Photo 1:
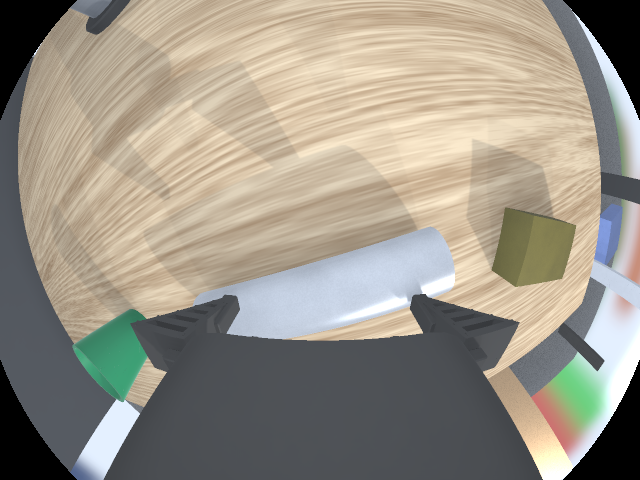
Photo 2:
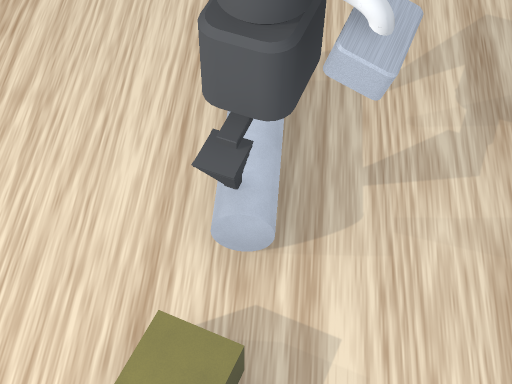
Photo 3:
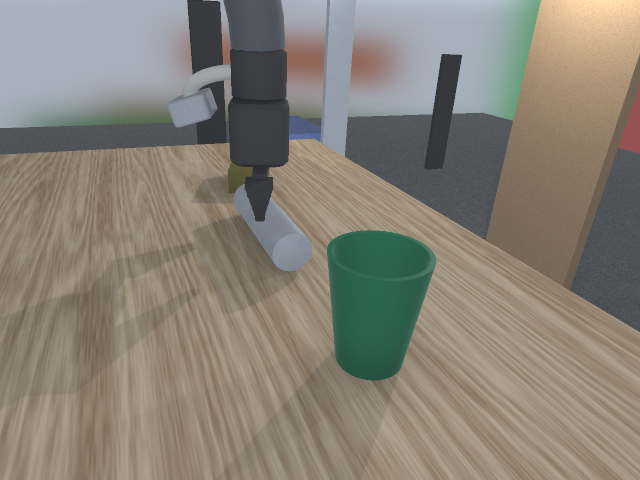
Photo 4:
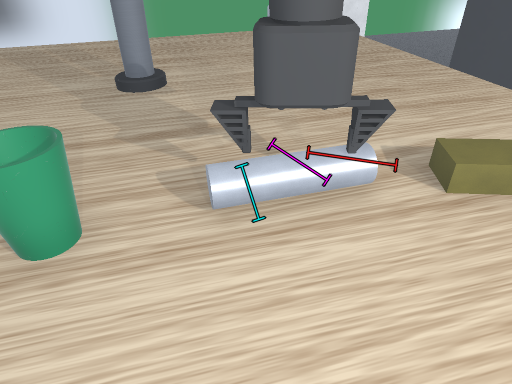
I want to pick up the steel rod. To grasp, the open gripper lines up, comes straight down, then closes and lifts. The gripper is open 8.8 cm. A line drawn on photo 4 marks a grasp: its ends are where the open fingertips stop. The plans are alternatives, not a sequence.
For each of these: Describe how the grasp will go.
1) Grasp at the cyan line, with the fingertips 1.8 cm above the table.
It swings in the fingers, since they grip too far from its center of mass.
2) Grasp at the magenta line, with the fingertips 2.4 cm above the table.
It slips out of the fingers as they lift.
